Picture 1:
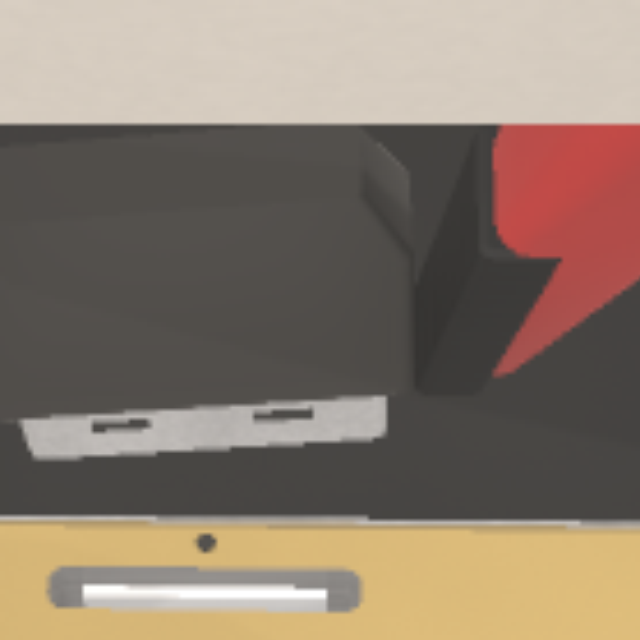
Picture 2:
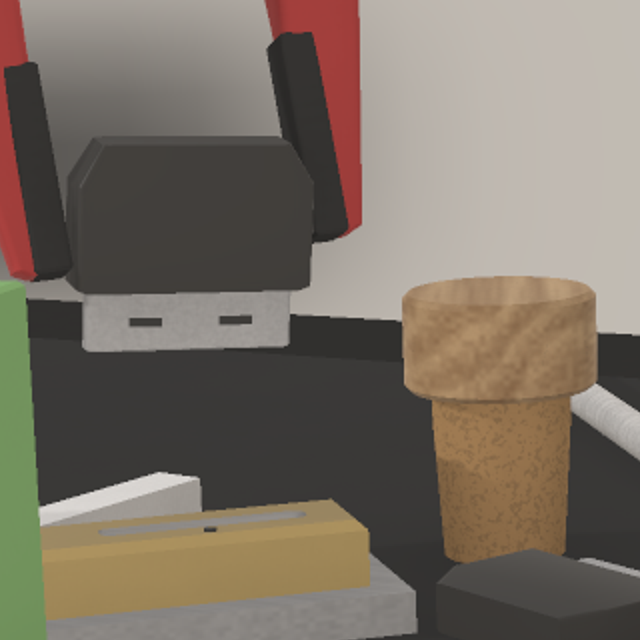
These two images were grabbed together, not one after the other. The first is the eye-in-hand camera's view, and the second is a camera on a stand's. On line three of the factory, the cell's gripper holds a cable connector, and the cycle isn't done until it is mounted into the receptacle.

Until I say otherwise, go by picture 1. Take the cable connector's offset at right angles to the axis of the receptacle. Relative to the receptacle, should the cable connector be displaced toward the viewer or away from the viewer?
Toward the viewer
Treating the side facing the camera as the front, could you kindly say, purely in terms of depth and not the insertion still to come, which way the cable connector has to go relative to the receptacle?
Toward the front
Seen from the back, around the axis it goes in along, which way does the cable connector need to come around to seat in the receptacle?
Clockwise
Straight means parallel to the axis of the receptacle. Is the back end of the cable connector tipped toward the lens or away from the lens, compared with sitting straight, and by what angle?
Away from the lens, 5°
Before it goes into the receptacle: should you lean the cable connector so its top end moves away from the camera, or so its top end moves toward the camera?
toward
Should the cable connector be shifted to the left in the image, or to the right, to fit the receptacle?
It should be shifted to the left.
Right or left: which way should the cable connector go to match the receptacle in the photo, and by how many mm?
Left, 1.7 mm
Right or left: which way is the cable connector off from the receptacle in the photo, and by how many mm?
Right, 1.7 mm
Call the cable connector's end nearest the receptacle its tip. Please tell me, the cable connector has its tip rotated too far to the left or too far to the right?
Too far to the right.
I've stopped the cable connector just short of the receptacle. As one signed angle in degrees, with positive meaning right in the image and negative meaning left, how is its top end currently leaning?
-3°
